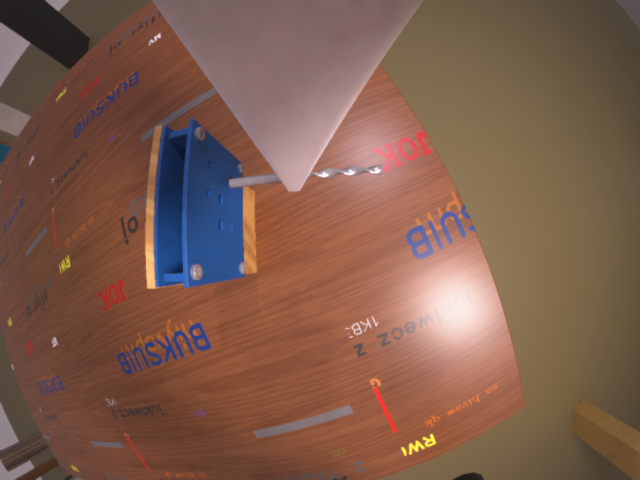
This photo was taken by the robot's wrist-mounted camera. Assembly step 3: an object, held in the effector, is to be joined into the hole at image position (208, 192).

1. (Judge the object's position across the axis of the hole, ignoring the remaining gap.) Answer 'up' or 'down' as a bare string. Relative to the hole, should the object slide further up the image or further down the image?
down

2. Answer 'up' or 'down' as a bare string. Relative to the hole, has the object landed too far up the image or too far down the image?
up

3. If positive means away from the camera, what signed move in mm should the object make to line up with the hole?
+10.1 mm

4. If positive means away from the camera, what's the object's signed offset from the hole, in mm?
-10.1 mm

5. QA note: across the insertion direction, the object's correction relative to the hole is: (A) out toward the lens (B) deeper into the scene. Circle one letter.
B
